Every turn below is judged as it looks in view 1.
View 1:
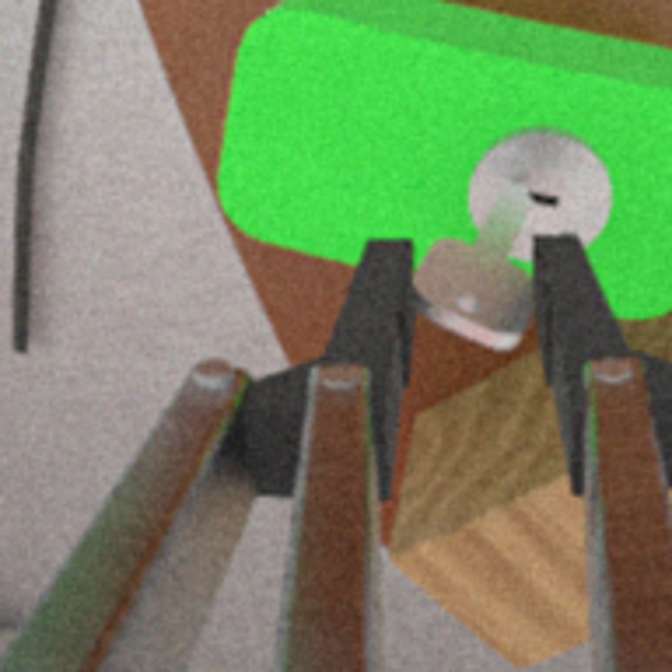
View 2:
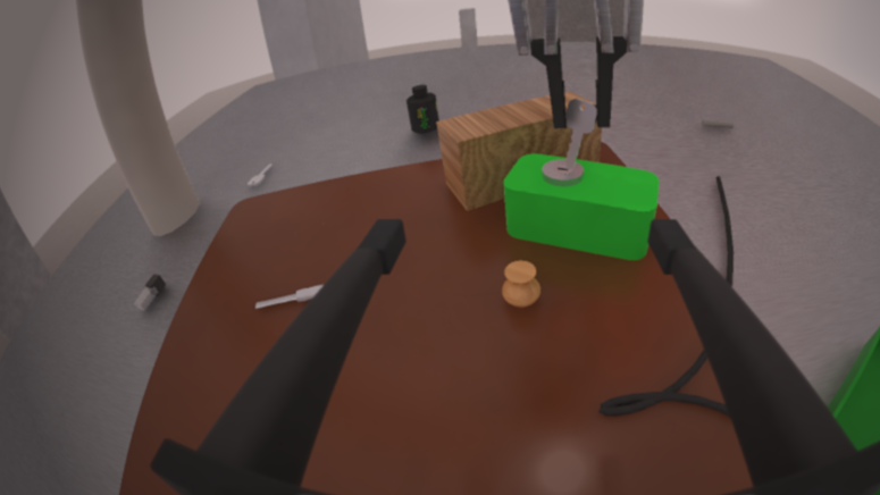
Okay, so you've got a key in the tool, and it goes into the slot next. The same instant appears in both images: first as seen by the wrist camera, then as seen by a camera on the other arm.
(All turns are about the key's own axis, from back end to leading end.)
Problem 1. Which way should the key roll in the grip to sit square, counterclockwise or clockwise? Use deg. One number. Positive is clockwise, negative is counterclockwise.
-23
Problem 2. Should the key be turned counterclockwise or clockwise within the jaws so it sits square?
Counterclockwise
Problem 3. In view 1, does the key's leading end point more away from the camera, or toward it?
Away
